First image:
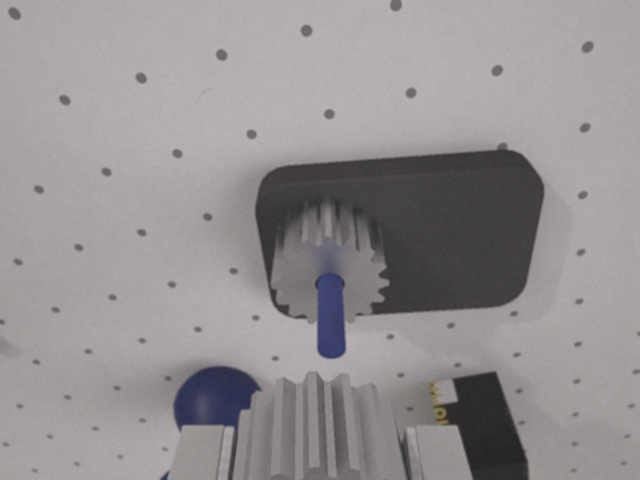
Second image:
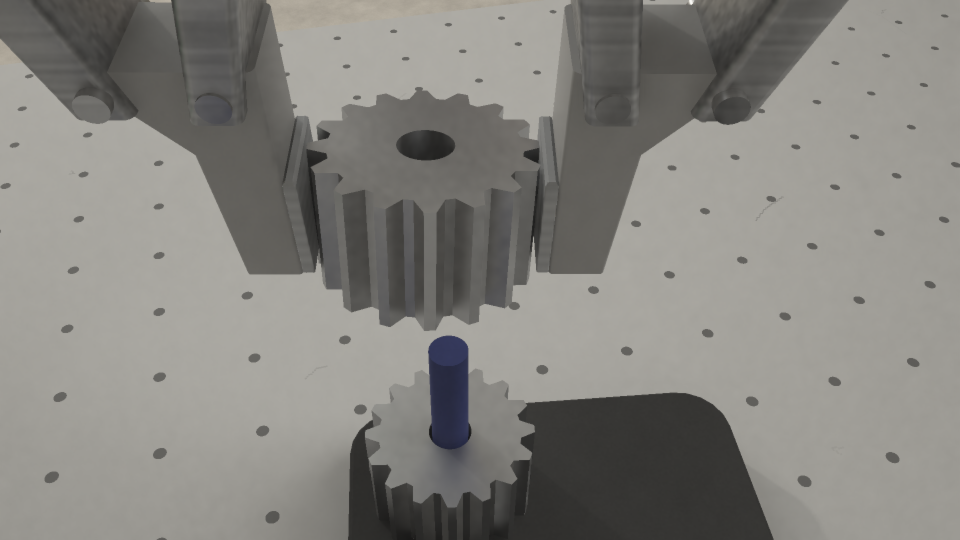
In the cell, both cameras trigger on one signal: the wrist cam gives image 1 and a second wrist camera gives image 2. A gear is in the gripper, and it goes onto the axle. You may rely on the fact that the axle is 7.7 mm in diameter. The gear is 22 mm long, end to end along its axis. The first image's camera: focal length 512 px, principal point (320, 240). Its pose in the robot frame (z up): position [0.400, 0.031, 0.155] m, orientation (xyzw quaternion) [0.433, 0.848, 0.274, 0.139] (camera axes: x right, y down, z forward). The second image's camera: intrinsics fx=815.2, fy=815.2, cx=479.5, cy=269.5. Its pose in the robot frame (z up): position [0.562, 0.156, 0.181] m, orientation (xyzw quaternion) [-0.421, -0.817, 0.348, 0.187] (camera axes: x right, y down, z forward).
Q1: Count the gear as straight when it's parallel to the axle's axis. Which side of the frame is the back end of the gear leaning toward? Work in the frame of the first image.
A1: Right
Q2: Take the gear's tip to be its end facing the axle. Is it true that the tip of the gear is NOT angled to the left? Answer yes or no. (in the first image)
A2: no
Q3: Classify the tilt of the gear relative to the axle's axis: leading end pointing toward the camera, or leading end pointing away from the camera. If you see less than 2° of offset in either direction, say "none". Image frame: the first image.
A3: away
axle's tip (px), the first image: (331, 349)
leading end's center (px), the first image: (318, 428)
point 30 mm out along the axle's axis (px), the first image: (334, 454)
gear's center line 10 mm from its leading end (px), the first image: (319, 467)
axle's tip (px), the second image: (448, 350)
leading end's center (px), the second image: (425, 257)
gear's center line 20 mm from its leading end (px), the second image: (425, 157)
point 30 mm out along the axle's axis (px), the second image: (445, 231)
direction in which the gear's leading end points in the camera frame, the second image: [-0.04, 0.77, 0.63]
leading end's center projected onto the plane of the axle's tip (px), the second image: (430, 349)
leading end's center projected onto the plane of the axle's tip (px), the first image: (318, 348)
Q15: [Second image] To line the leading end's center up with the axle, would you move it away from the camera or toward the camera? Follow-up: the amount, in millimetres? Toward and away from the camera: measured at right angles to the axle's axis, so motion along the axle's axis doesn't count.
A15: toward, 0.5 mm
